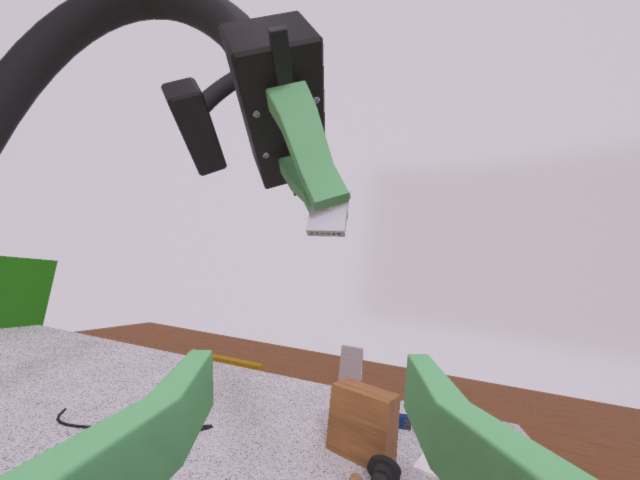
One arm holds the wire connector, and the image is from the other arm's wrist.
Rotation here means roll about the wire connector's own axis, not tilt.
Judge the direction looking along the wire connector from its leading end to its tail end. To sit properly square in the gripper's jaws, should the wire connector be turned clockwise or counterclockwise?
Clockwise
